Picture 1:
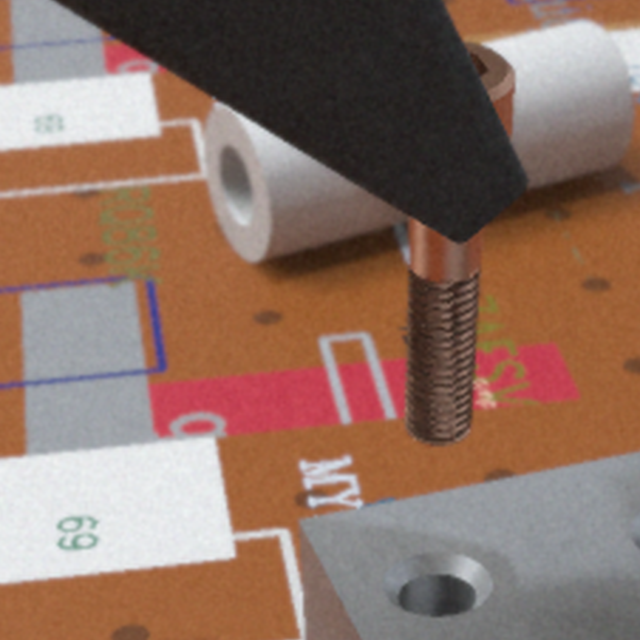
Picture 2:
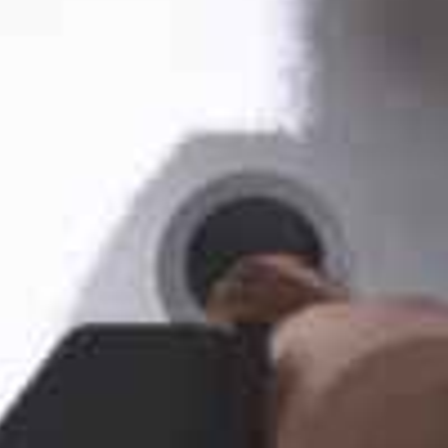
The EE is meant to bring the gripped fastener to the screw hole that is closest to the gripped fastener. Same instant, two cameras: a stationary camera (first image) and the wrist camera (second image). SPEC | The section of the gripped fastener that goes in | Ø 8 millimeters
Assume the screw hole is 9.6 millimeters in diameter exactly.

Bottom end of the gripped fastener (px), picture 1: [437, 426]
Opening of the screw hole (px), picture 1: [437, 583]
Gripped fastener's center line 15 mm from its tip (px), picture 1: [442, 318]
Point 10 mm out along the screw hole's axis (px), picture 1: [436, 515]
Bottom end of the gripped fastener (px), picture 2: [271, 320]
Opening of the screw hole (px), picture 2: [255, 269]
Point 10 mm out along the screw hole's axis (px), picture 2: [253, 289]
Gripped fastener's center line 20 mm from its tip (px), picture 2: [327, 372]
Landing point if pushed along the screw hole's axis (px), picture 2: [273, 269]
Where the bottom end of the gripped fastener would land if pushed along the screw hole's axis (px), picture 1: [438, 589]
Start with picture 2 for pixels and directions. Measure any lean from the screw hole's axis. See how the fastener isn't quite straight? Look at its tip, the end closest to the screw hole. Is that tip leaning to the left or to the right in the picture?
Left
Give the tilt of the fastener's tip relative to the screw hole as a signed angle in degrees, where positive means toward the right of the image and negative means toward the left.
-8°
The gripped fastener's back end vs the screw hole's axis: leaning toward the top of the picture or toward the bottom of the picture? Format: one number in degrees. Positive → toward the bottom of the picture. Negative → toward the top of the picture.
-1
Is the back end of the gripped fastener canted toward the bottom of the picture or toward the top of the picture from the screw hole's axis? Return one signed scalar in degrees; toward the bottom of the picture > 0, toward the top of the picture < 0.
-1
